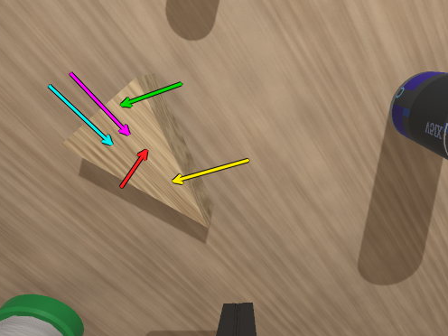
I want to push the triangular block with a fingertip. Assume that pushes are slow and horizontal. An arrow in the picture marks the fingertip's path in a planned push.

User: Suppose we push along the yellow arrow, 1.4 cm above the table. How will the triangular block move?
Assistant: It slides, and turns clockwise by about 30° (seen from above).
